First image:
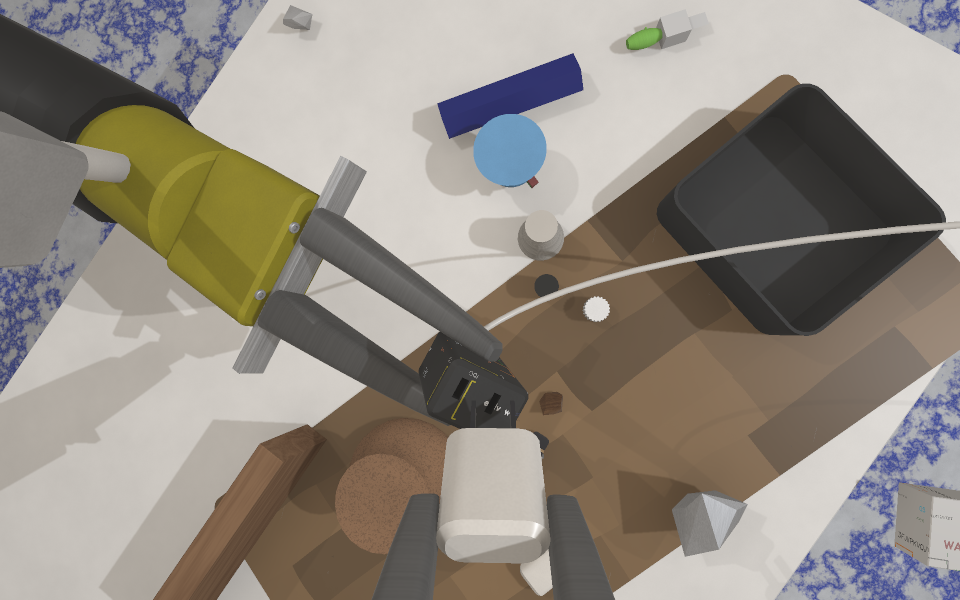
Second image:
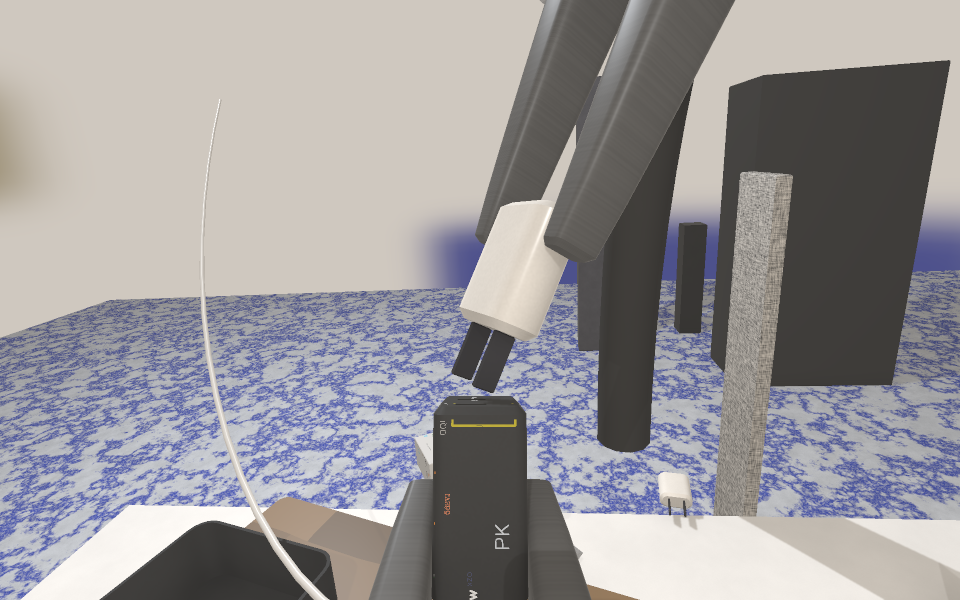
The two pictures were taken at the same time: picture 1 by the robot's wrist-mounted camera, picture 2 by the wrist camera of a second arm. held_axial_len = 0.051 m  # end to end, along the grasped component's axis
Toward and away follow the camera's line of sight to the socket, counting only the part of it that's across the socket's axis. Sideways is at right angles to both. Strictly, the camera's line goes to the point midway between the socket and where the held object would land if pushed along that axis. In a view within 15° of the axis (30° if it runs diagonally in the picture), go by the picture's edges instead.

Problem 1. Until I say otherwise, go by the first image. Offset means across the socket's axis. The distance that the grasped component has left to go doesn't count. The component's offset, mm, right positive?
3.1 mm
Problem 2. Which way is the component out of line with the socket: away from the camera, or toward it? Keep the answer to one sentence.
It is out of line away from the camera.
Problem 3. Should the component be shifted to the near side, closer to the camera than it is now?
Yes
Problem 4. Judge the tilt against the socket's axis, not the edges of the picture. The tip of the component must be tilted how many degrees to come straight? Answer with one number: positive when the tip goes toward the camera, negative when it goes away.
-12°
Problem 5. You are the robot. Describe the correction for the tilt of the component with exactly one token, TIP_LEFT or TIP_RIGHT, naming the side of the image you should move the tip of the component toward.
TIP_LEFT
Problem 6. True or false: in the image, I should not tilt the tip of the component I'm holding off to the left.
False
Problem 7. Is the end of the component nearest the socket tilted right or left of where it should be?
right
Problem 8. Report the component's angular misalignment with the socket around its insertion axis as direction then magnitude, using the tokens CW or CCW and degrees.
CCW 31
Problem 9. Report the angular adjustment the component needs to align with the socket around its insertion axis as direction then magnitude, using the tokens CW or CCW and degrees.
CW 31
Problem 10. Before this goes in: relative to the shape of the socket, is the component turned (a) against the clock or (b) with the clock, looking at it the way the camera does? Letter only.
a
